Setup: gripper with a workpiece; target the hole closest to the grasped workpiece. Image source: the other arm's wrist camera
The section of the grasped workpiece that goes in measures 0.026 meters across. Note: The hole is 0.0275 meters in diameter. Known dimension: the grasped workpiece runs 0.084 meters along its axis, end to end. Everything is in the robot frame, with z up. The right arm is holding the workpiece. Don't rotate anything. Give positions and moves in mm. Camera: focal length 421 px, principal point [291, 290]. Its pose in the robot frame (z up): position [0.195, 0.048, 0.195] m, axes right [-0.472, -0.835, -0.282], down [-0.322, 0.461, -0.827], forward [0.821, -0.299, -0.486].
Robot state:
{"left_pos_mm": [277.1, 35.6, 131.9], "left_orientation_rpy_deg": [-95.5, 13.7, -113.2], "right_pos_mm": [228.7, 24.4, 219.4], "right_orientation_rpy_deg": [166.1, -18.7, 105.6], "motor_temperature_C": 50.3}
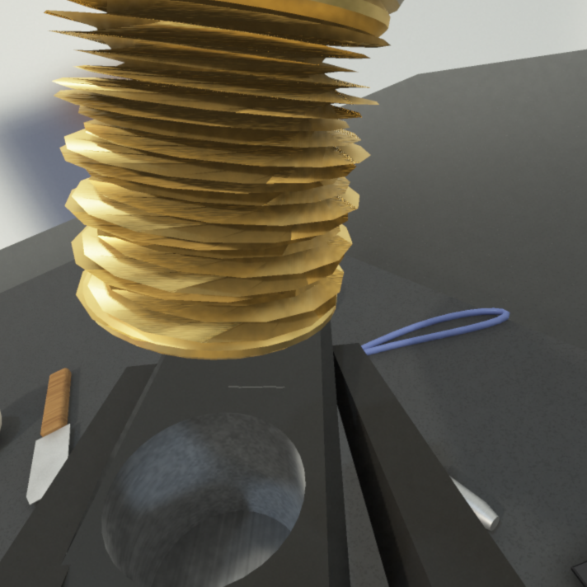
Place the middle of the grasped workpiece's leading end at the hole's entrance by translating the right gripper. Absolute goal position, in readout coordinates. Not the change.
[233.8, 35.8, 191.2]

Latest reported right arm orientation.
[166.1, -18.7, 105.6]

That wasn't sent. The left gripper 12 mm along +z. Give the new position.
[277.1, 35.6, 143.9]
